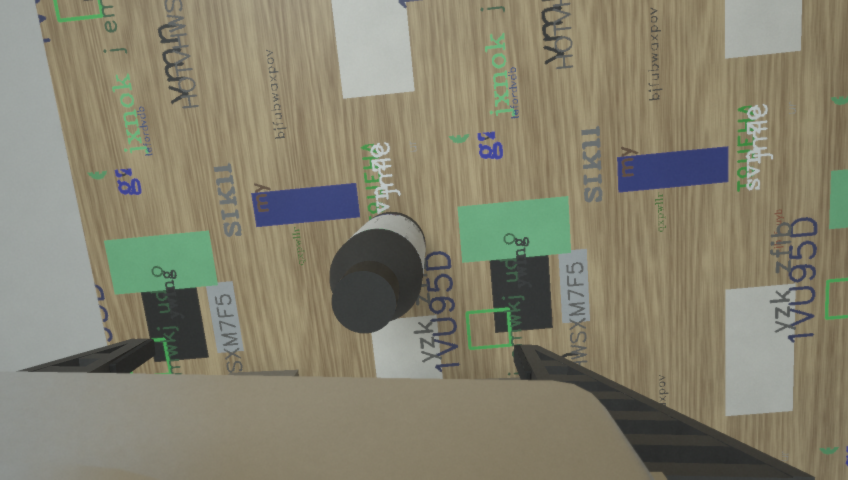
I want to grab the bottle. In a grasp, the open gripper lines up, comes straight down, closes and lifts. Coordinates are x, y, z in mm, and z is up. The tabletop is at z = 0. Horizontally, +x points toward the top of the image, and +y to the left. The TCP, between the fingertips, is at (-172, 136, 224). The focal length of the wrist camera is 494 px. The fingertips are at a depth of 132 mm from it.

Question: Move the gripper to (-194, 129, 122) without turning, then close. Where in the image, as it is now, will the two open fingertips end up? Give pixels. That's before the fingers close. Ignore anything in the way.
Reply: (291, 312) and (492, 315)

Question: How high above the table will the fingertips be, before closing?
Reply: 122 mm

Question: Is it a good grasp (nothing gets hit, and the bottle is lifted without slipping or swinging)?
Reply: No.

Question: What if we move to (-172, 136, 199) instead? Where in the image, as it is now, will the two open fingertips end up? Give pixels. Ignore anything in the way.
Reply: (199, 317) and (500, 322)

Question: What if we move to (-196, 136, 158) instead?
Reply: (251, 343) and (486, 347)

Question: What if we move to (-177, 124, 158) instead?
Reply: (276, 298) and (516, 301)

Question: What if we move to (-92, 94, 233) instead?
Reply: (287, 23) and (722, 24)

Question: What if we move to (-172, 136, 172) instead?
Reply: (233, 294) and (491, 297)

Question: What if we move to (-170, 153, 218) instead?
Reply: (108, 333) and (449, 339)

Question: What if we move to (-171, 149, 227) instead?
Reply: (99, 348) and (463, 354)
